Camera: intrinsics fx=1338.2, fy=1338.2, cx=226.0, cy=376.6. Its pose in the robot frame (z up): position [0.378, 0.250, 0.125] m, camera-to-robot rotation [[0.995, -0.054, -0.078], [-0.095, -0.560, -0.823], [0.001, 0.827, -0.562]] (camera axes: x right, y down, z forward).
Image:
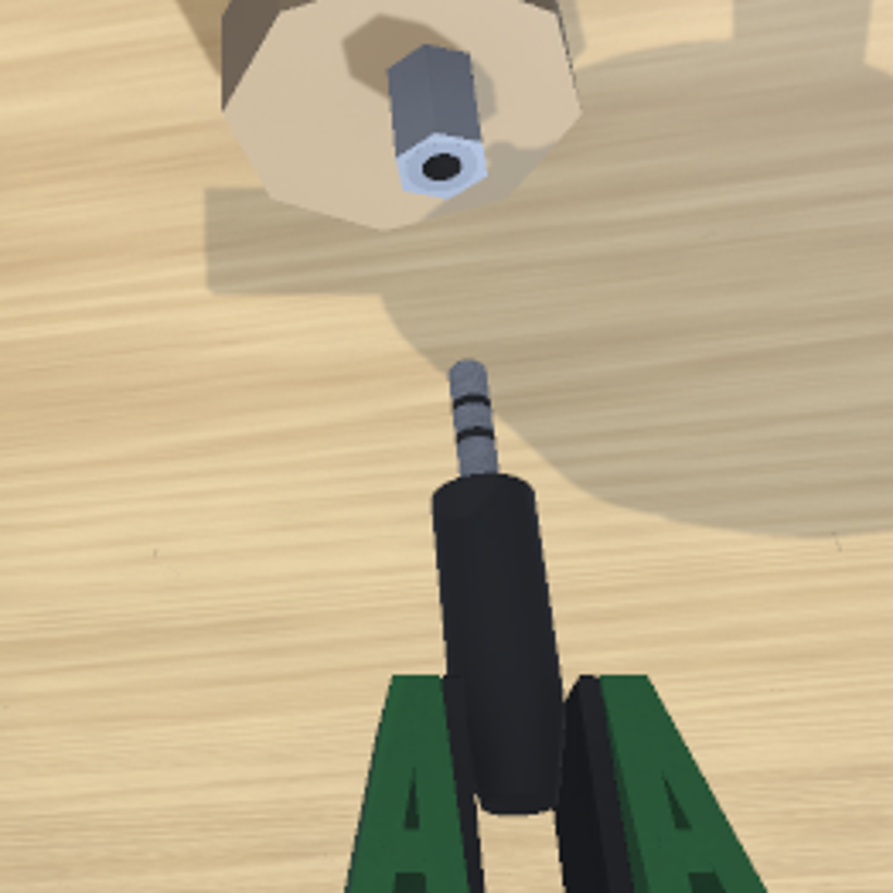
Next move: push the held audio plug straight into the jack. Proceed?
Yes. It's lined up and straight, so guide it straight in.

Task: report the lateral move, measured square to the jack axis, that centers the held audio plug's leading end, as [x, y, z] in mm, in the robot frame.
[0.0, 0.0, 0.0]

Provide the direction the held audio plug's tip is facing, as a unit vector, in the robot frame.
[0.00, 0.00, -1.00]

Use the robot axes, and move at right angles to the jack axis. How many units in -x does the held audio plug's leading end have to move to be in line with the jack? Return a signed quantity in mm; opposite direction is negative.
0

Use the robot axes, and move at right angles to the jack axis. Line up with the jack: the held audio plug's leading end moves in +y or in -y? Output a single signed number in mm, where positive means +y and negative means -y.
0

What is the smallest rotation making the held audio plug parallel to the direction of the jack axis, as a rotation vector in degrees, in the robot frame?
[0, 0, 0]
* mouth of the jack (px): (441, 167)
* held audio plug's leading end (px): (466, 366)
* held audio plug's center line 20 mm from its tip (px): (489, 560)
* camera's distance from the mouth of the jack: 14.2 cm
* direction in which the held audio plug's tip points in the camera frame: [0.00, -0.83, 0.56]

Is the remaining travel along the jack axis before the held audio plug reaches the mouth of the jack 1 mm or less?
no
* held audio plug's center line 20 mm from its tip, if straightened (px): (490, 561)
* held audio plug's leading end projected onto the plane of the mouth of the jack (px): (441, 167)
